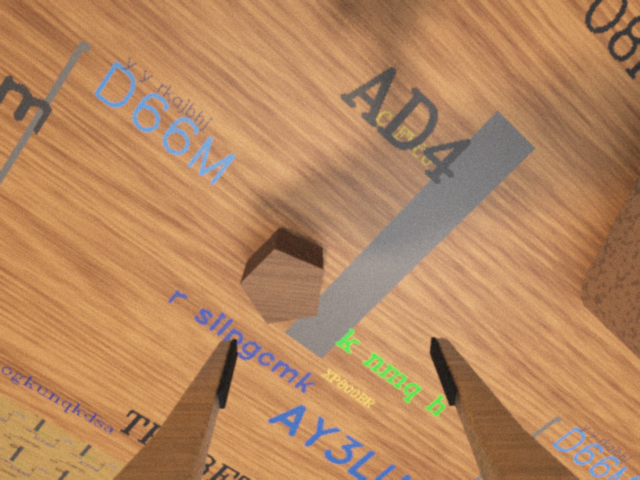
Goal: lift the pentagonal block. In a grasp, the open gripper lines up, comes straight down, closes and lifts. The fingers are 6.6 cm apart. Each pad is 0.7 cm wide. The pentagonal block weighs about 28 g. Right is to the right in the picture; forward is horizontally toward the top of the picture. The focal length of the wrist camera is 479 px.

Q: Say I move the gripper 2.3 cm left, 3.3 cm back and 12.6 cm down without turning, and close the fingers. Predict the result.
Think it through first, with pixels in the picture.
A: Open fingertips: [232, 272] and [340, 272]
Their height above the table: 0.6 cm
Way in: clear.
The fingers overlap it by 2.5 cm from their tips.
Width at the pads: 4.4 cm
Once gripped, the pads press on it about 20° from head-on.
Weight: about 28 g
Center of mass: [285, 276], 0.2 cm horizontally from the middle of where it's gripped
The pads can hold that.
Answer: It's held firmly, and lifts cleanly.

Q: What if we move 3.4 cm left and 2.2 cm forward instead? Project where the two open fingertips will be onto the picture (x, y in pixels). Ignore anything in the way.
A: [128, 290] and [332, 288]

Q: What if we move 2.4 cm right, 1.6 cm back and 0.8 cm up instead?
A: [307, 400] and [500, 398]

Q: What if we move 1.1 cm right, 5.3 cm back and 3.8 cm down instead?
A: [280, 396] and [424, 394]

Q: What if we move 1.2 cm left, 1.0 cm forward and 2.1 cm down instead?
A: [211, 291] and [387, 289]
